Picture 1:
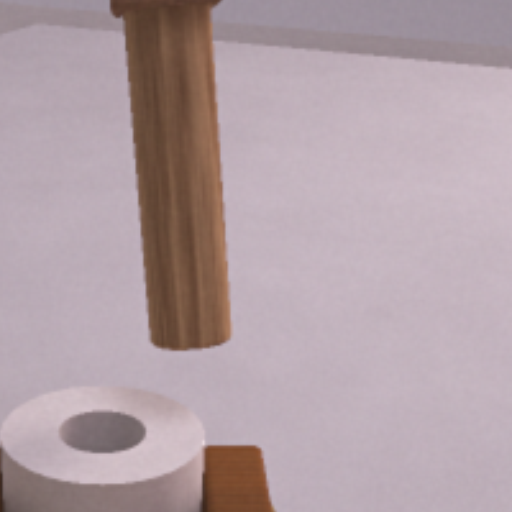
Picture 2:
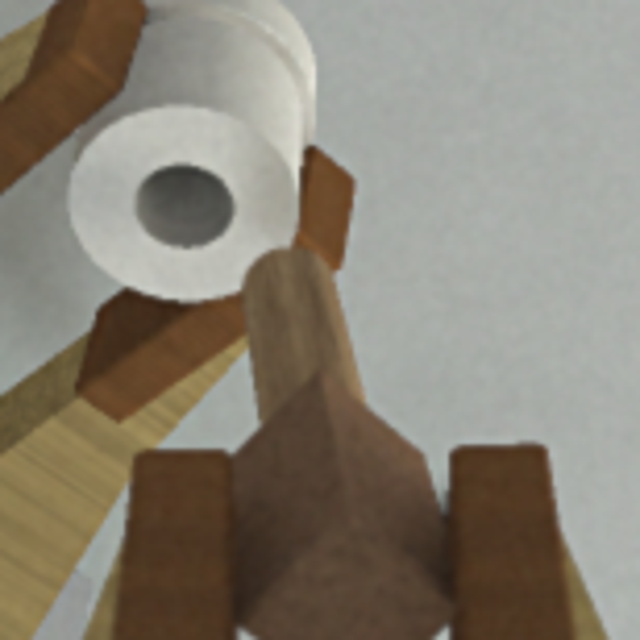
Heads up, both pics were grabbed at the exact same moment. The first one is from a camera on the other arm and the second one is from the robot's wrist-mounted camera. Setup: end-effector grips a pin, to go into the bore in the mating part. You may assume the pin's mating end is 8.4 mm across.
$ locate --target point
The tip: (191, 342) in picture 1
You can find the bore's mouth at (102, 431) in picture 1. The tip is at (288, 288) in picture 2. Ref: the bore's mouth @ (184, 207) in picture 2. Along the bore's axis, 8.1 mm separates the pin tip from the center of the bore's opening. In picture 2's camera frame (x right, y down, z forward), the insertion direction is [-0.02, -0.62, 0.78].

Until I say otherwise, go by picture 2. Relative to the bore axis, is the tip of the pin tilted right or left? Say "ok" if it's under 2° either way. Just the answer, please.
left
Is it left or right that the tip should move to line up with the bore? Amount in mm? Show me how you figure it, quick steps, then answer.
Tip at (288, 288), bore at (184, 207)
Gap along the axis ≈ 8.1 mm
Pushed straight in, it lands at (289, 237)
Its miss has a component of 106.5 px right
Scale that way ≈ 10.95 px/mm
Offset = 106.5 / 10.95 = 9.7 mm
Answer: left, 9.7 mm
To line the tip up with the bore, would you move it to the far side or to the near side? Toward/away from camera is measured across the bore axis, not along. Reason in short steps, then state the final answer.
Picture 2: tip at (288, 288), bore at (184, 207)
Picture 1: tip at (191, 342), bore at (102, 431)
Let g be the gap along the axis, d the offset away from picture 2's camera, and s the offset to the right in picture 2
s ≈ 9.7 mm
In picture 2 it looks 6.2 mm out along the axis: 0.55 g + 0.84 d - 0.04 s = 6.2
In picture 1 it looks 9.2 mm out along the axis: 0.88 g - 0.37 d + 0.31 s = 9.2
Solving: g = 8.1 mm, d = 2.5 mm
Answer: near side
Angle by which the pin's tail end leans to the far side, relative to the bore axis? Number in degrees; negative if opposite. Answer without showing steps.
-13
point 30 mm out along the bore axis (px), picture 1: (102, 141)
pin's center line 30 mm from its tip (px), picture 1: (168, 37)
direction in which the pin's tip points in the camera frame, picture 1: [0.09, 0.96, 0.25]
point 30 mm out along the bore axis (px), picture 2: (163, 415)
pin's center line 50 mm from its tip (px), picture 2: (346, 581)
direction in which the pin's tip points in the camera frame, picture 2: [-0.12, -0.43, 0.89]
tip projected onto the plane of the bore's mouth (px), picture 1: (188, 412)
